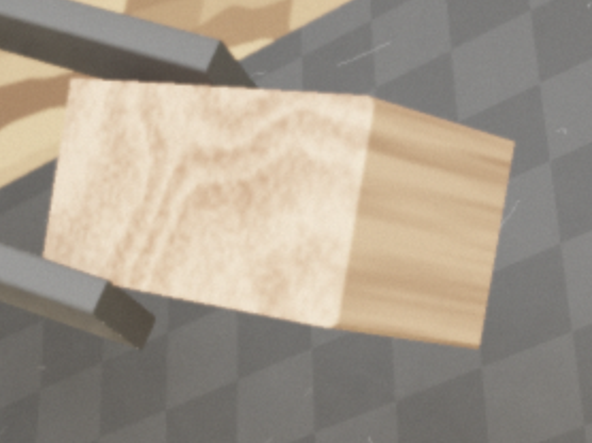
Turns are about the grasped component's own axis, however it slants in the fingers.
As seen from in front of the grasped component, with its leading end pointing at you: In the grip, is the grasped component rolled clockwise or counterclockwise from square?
Counterclockwise
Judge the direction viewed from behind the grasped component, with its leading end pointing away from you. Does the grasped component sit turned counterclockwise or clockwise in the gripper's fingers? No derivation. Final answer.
Clockwise
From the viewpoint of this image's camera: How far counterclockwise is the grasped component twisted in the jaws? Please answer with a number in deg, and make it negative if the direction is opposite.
18.8
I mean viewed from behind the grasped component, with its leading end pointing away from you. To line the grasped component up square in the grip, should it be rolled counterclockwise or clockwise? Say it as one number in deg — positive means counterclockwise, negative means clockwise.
18.8
